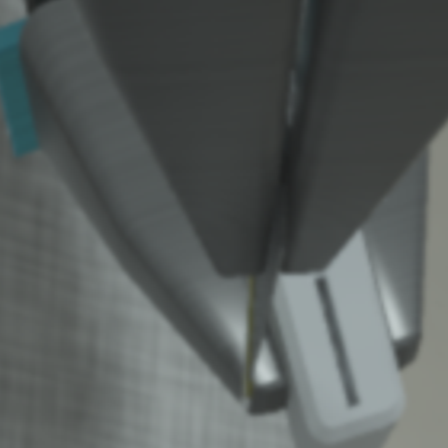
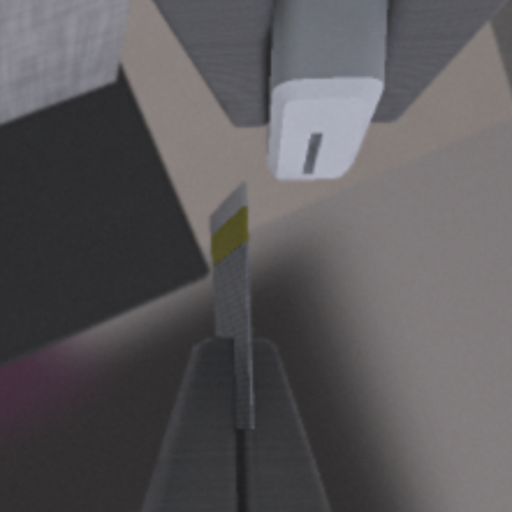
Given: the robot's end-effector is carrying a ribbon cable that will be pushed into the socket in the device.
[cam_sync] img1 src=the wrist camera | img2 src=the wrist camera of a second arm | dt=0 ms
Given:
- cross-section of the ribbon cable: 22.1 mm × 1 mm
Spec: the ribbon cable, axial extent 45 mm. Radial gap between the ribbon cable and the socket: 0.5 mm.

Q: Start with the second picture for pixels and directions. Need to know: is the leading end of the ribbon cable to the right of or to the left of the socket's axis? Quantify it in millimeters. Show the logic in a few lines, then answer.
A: Leading end at (226,200), socket at (311,156)
Gap along the axis ≈ 7.6 mm
Pushed straight in, it lands at (226,157)
Its miss has a component of 85.4 px to the left
Scale that way ≈ 5.05 px/mm
Offset = 85.4 / 5.05 = 16.9 mm
Answer: Left, 16.9 mm
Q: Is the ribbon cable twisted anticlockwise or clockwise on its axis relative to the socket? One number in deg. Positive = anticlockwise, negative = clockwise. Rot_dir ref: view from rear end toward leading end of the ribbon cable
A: -19
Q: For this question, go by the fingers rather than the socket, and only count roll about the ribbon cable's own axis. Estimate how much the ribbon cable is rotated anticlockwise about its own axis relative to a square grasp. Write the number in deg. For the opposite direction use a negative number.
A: -3
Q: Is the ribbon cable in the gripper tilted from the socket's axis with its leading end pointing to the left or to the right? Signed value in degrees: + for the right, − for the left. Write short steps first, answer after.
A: Leading end at (226,200)
30 mm back along its center line: (233,358)
If it were straight, that would be at (228,358)
The difference has a component of 5.1 px to the right
At about 4.67 px/mm, that's 5.1 / 4.67 = 1.1 mm
Its rear end leans asin(1.1 / 30) = 2° that way, so its leading end points to the left
Answer: -2
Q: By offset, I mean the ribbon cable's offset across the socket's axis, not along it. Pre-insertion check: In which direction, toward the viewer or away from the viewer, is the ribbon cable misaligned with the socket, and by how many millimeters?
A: Toward the viewer, 1.7 mm
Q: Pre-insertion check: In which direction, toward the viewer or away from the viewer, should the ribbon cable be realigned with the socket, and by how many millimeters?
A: Away from the viewer, 1.7 mm
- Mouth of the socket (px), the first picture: (337,341)
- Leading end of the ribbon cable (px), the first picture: (247,343)
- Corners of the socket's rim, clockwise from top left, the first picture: (314,278), (325,275), (360,404), (349,407)
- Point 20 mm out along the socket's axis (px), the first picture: (359,276)
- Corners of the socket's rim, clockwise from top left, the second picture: (311,134), (322,133), (311,175), (302,175)
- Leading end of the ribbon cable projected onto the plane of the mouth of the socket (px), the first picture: (244,365)
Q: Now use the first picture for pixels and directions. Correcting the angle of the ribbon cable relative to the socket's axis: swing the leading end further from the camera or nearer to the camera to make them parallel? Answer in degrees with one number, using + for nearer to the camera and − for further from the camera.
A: -1
